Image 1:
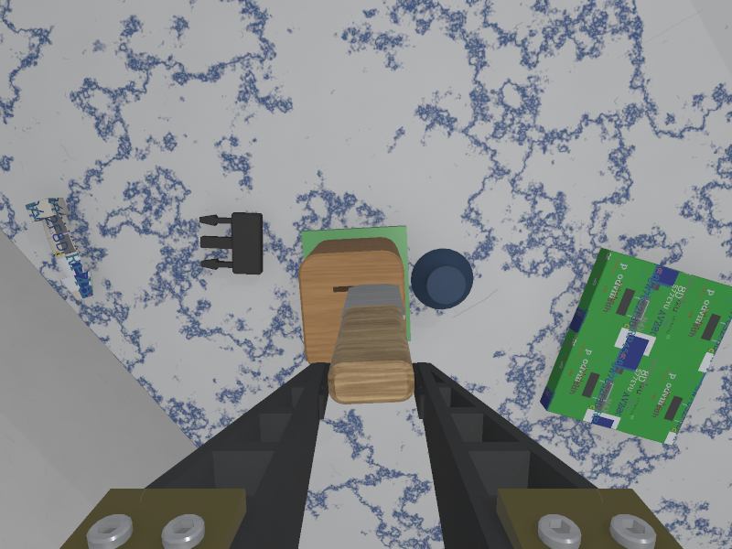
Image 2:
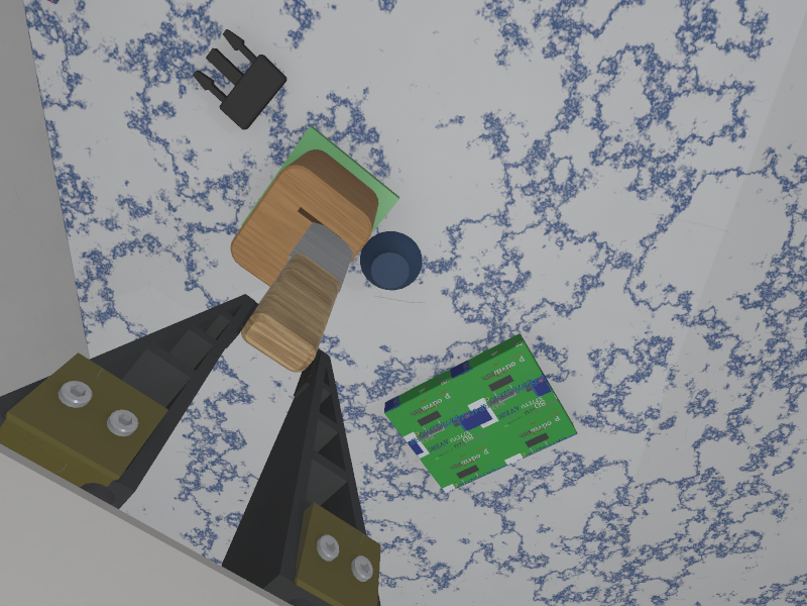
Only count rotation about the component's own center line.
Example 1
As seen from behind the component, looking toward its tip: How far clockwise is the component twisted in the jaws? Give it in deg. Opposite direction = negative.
-3
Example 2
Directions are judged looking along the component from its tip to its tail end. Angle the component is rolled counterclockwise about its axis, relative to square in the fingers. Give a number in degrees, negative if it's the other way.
-3
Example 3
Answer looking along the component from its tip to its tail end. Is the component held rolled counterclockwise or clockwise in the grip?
clockwise
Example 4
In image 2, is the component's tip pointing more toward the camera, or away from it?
away
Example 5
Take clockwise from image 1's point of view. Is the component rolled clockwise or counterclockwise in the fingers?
counterclockwise
